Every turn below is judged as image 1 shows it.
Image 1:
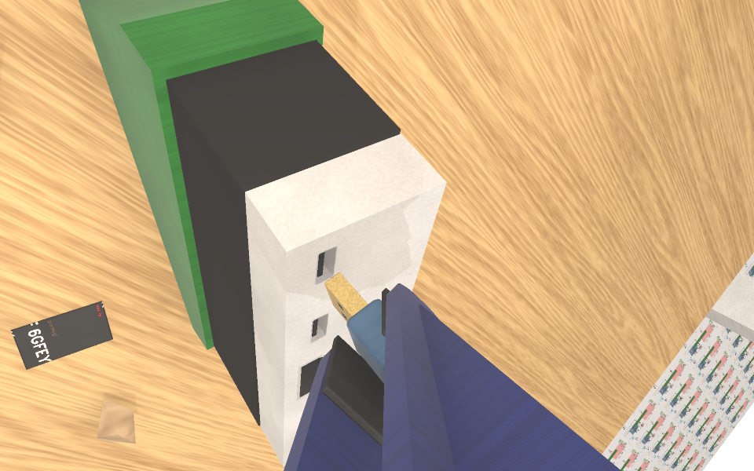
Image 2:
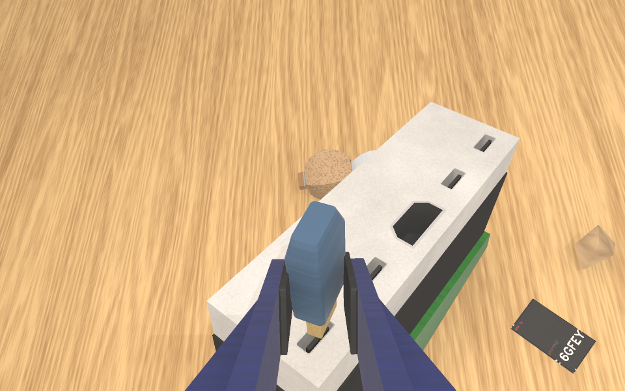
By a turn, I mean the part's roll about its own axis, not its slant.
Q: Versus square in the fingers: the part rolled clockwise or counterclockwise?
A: Clockwise
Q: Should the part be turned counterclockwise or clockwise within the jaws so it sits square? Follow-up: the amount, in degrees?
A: 23 degrees counterclockwise
